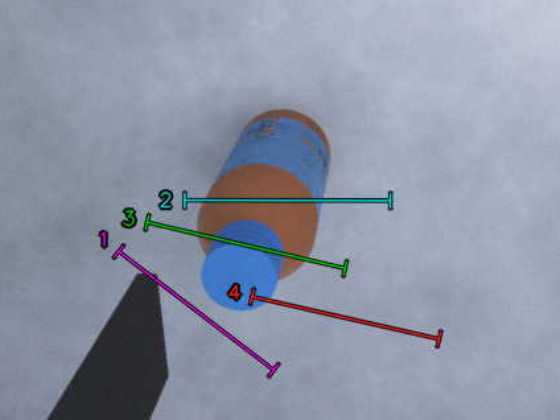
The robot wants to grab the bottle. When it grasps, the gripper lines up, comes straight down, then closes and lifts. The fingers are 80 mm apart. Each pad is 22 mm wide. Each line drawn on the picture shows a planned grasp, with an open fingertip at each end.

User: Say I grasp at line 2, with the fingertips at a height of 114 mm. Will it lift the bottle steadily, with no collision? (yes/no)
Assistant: no
